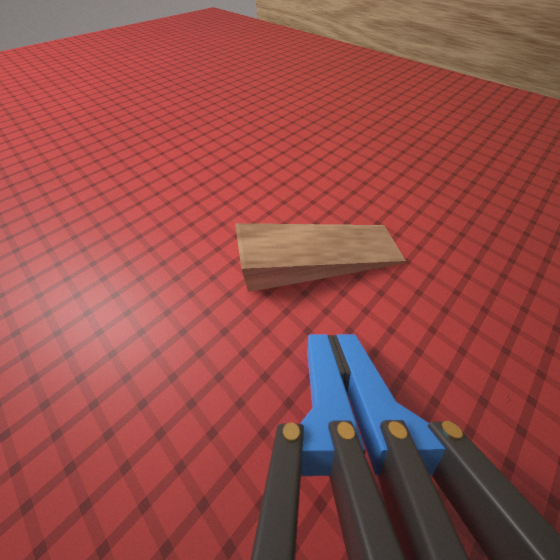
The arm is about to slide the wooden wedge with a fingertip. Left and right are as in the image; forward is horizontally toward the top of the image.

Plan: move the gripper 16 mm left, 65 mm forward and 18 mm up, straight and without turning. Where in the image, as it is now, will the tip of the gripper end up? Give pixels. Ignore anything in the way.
(296, 220)

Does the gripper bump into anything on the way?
Yes.
